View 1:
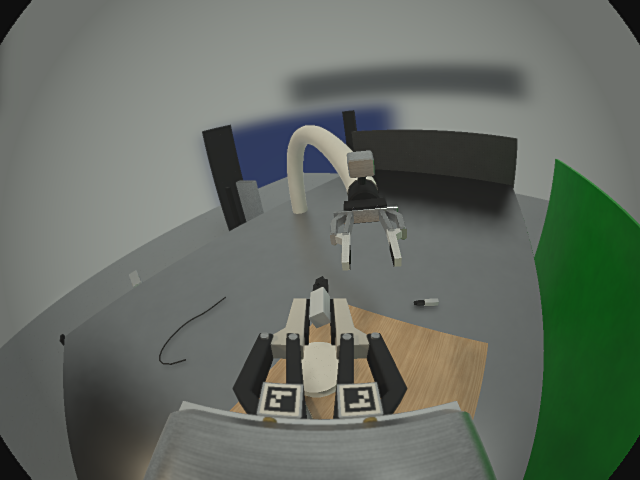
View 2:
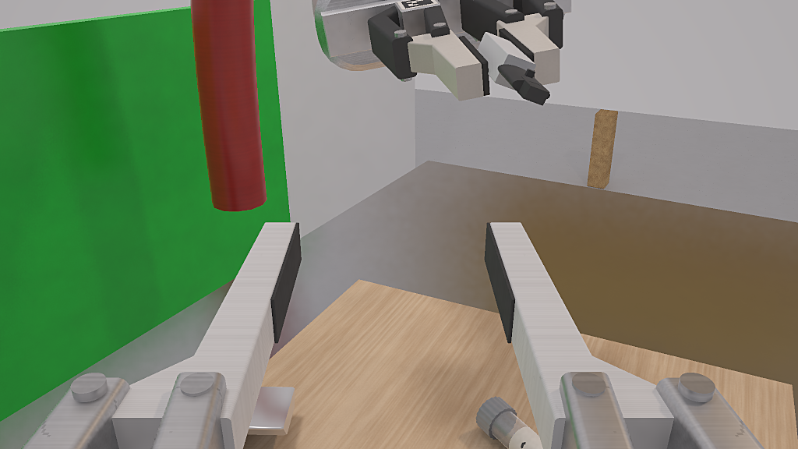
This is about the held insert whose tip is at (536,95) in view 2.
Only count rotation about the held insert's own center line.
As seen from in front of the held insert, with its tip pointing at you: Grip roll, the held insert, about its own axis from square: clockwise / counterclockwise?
Clockwise
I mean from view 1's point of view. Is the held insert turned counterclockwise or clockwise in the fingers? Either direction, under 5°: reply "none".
Counterclockwise
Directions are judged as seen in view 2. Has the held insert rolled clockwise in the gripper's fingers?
Yes
